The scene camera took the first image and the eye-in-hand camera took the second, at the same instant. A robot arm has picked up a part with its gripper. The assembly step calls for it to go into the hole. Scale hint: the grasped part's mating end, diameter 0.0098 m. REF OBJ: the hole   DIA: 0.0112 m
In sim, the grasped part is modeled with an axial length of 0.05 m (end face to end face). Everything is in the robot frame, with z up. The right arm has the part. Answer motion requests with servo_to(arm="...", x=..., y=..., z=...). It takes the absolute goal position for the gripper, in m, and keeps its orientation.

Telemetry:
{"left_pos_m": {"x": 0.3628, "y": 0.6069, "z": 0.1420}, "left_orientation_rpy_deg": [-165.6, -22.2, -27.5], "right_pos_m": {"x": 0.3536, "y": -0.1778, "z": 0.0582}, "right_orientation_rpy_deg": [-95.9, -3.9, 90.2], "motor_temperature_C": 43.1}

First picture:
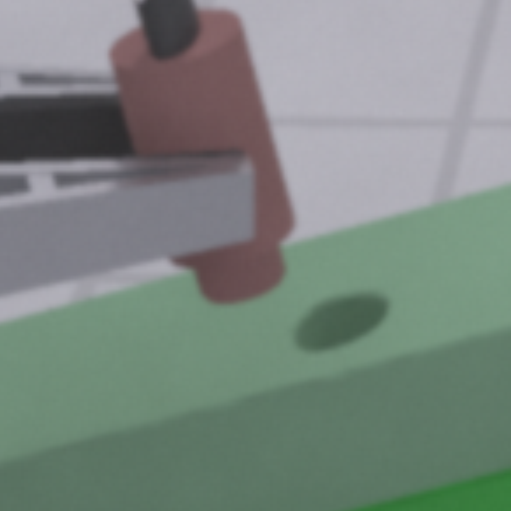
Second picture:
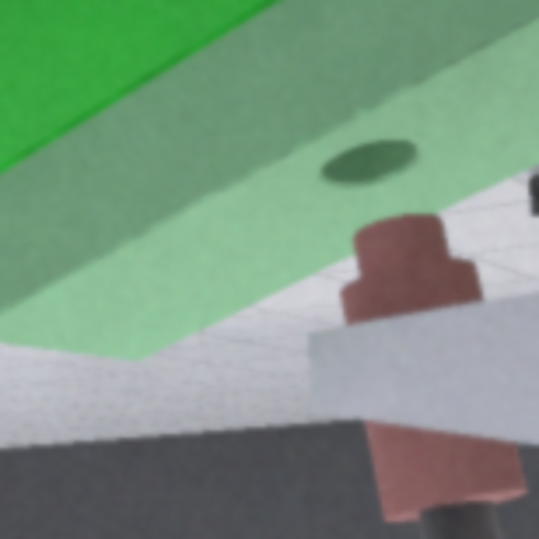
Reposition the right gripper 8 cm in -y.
servo_to(arm="right", x=0.3536, y=-0.2578, z=0.0582)
